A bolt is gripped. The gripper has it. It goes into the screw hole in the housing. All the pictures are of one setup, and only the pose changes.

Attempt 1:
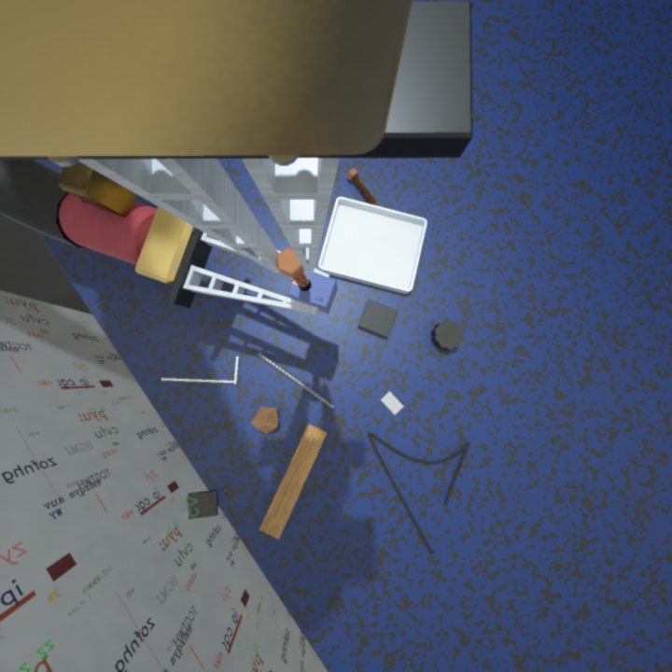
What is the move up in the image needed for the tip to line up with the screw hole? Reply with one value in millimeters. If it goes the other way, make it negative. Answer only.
0.0

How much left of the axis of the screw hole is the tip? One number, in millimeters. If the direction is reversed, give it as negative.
0.0

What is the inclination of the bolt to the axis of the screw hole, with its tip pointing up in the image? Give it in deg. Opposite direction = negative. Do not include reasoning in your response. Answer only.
0
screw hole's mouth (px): [304, 284]

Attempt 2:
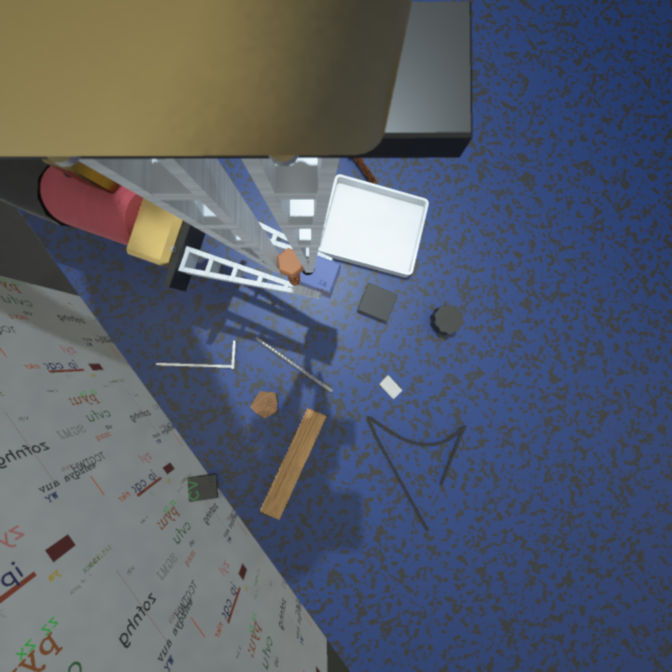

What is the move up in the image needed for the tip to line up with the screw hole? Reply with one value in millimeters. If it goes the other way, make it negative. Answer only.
8.5

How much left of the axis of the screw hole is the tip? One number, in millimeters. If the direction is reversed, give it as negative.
8.5

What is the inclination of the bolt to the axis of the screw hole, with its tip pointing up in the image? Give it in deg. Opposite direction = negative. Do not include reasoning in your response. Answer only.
-2
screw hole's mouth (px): [307, 268]

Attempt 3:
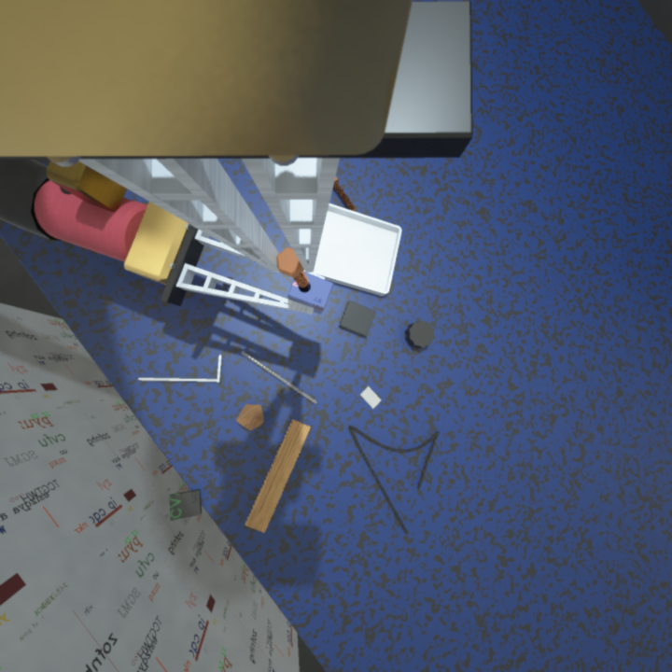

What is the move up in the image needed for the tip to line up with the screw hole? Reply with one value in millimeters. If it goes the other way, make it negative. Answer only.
1.2

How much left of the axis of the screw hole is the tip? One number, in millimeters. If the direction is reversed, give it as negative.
1.6

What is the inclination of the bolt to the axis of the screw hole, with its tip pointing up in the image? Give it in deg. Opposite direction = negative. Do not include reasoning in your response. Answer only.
0
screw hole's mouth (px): [304, 286]

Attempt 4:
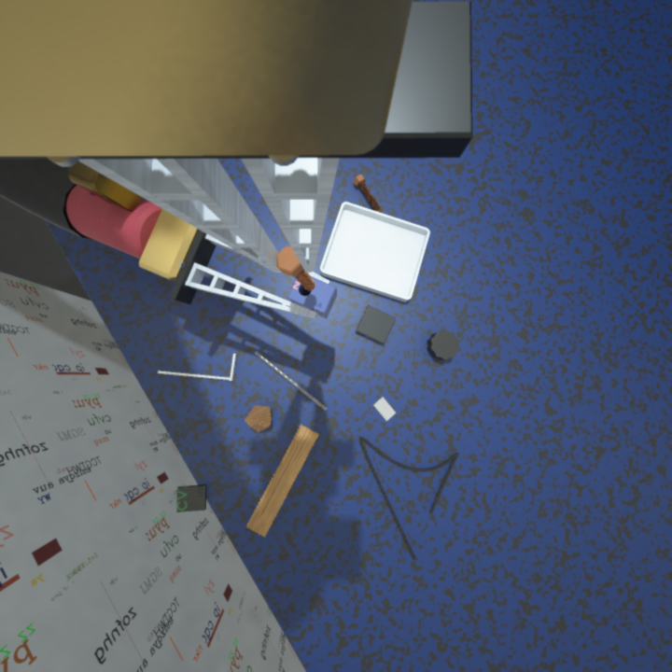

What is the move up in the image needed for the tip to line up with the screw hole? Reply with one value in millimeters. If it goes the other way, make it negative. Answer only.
-0.4

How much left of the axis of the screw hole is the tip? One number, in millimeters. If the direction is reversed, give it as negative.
-5.1

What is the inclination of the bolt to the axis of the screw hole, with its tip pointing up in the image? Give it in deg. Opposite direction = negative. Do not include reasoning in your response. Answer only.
-4
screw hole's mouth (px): [304, 289]

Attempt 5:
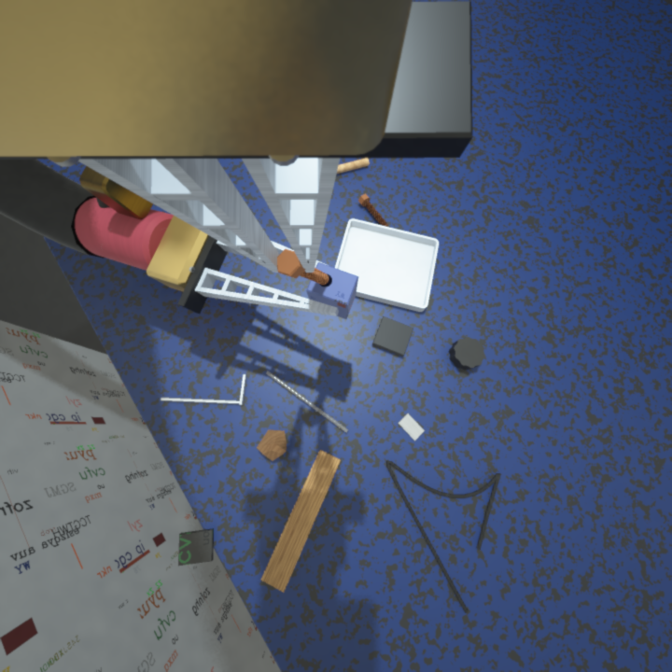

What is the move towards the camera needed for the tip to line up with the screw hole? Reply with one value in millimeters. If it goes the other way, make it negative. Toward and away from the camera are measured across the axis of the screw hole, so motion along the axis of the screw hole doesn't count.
0.9

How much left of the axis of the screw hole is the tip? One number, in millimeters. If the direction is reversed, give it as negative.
1.2

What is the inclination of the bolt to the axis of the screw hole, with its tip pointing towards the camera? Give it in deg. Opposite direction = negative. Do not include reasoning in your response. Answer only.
-8
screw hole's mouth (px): [325, 280]

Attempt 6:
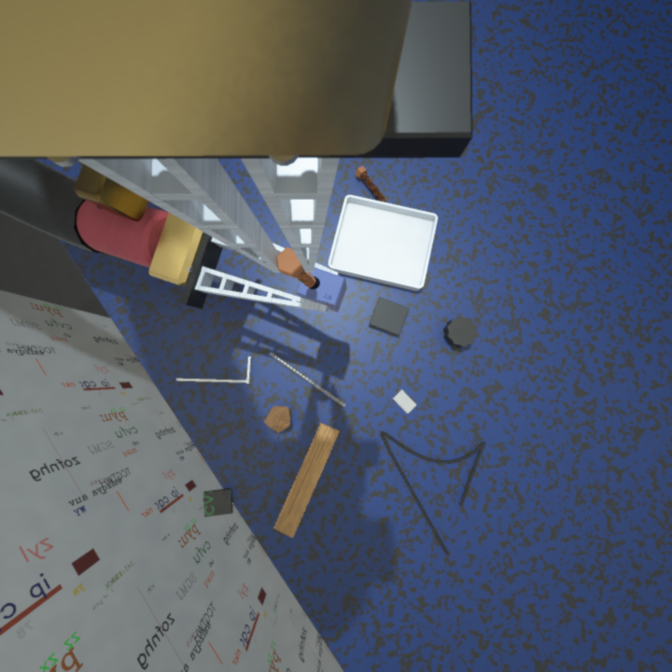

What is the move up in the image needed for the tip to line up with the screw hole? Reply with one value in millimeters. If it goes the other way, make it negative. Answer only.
1.2

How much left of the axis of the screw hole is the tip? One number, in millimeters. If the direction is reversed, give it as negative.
1.1

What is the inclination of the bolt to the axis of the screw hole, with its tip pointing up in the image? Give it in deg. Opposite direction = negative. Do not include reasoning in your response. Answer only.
0
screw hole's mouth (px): [313, 282]

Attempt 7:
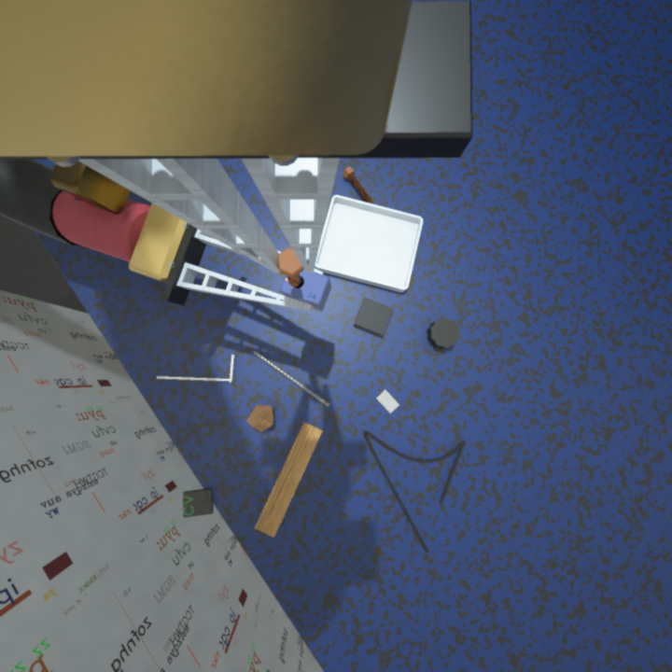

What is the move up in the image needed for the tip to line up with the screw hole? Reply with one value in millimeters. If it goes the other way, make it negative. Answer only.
1.8

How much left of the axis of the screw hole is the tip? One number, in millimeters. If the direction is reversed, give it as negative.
0.7

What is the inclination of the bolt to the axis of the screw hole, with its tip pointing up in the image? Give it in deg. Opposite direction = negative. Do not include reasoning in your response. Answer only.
1
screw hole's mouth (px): [297, 281]

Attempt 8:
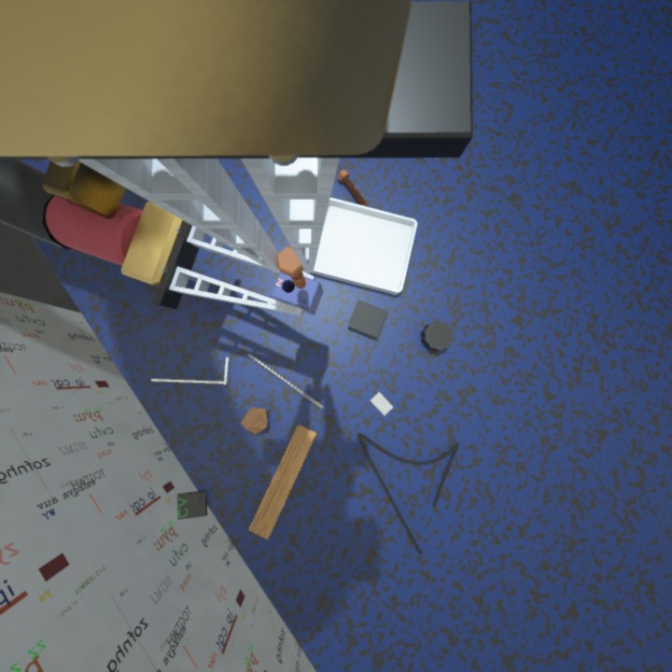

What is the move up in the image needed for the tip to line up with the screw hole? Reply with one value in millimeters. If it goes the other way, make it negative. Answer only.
0.2

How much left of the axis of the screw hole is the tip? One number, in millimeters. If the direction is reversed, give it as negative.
-10.6

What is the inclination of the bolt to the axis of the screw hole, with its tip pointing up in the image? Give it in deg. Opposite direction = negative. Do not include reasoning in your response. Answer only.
-2
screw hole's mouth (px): [288, 286]
